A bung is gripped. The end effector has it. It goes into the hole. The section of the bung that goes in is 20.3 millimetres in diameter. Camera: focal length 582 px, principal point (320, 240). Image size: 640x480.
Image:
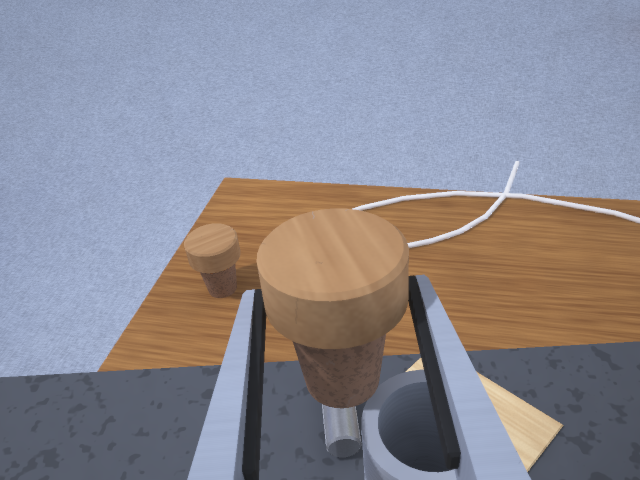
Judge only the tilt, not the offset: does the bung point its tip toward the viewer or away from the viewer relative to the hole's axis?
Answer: toward
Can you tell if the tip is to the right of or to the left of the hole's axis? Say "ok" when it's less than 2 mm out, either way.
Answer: left
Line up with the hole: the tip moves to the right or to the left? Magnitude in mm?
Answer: right, 18.3 mm
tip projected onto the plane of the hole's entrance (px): (342, 380)
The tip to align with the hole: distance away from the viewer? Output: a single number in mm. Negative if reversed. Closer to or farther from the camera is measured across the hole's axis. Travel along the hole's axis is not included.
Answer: -11.0
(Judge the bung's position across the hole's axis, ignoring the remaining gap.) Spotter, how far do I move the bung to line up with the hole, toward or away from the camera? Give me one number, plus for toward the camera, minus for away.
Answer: +11.0 mm
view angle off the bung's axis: 41°
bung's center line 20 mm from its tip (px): (337, 311)
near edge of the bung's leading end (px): (341, 408)
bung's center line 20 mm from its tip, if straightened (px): (336, 314)
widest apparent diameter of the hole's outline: 107 px
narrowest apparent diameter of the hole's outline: 89 px
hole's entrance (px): (429, 423)
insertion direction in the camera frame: [0.08, 0.79, 0.61]
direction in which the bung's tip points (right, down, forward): [0.08, 0.81, 0.58]
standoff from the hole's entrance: 0.5 mm
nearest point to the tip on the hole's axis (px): (430, 422)
